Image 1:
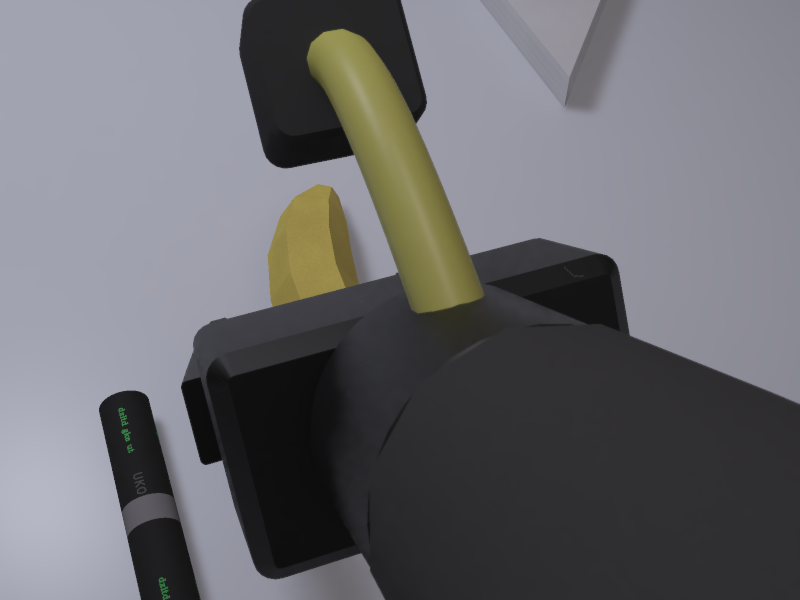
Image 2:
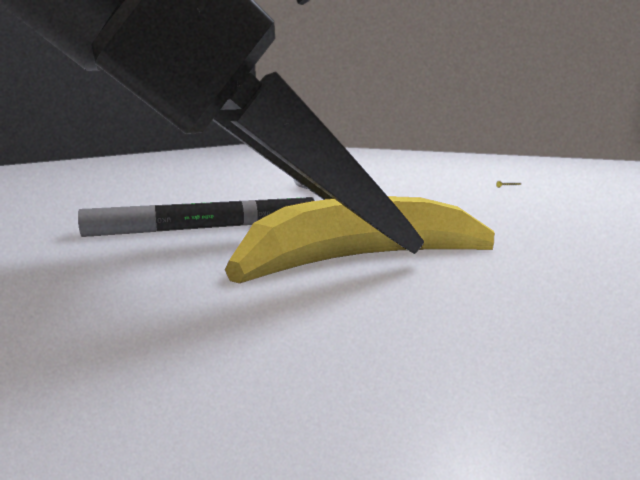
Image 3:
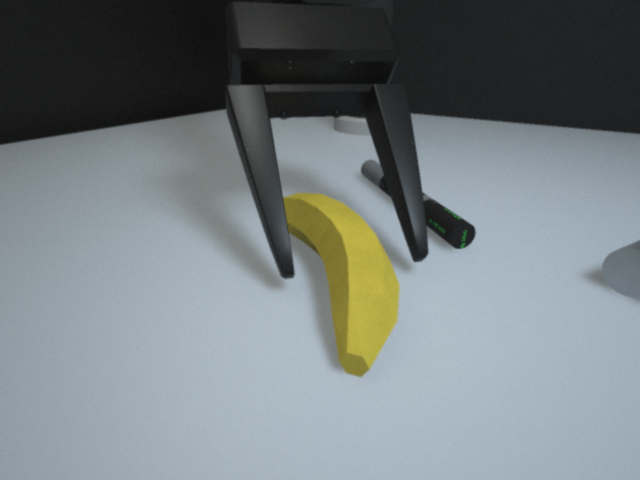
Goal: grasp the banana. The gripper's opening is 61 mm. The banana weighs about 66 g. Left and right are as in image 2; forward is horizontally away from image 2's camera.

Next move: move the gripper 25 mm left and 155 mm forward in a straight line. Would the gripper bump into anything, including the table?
Yes
